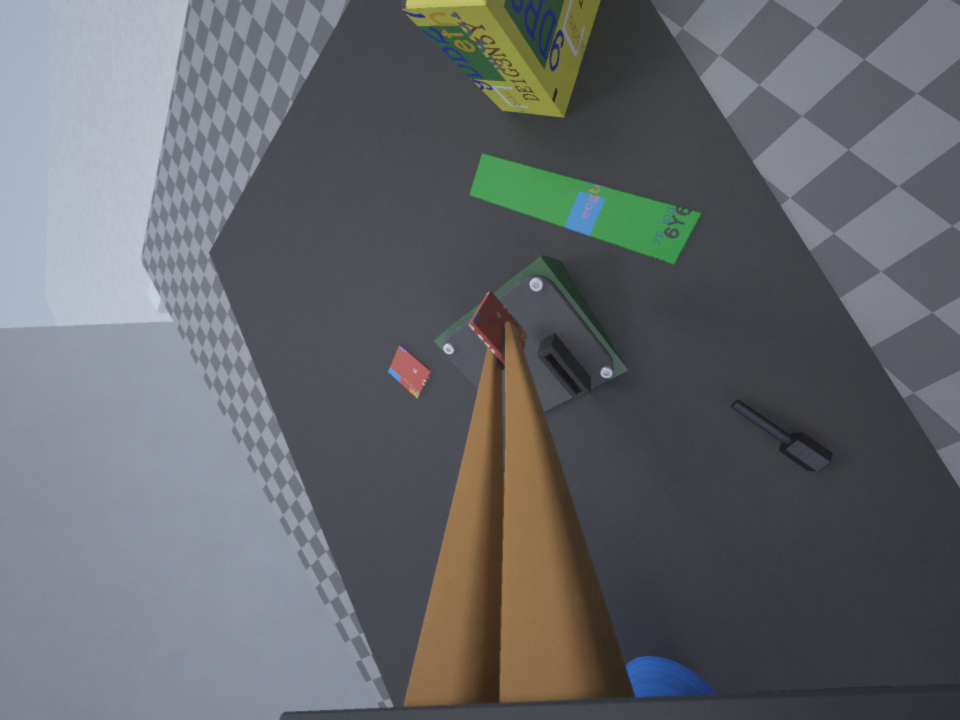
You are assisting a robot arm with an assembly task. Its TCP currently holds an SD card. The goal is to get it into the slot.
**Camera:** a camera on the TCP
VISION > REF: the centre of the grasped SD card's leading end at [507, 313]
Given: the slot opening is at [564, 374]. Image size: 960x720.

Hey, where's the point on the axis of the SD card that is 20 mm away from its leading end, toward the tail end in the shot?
[499, 334]

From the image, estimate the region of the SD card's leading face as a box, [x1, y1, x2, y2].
[487, 290, 527, 336]

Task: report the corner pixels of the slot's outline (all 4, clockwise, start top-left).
[545, 357], [550, 354], [582, 392], [577, 394]

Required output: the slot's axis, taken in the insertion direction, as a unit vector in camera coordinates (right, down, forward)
[0.25, -0.51, 0.82]

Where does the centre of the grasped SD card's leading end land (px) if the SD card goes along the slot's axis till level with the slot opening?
[511, 306]

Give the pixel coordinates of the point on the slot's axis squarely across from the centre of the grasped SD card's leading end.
[563, 384]

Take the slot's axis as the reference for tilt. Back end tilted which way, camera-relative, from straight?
Toward the camera.

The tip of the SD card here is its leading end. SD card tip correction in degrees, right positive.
2

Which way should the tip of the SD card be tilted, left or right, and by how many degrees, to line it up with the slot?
Right, 2 degrees

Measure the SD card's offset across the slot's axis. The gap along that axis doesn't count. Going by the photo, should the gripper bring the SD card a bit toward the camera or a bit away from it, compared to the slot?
A bit away from the camera, 28 mm.

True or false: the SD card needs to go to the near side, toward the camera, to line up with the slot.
False

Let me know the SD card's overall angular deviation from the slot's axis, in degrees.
3°
